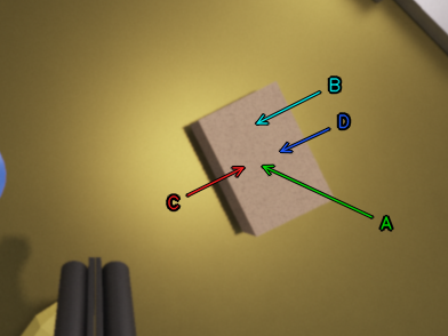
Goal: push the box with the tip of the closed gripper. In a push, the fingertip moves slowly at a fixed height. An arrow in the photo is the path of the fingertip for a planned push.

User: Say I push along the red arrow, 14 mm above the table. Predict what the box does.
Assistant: It slides along with almost no turn.
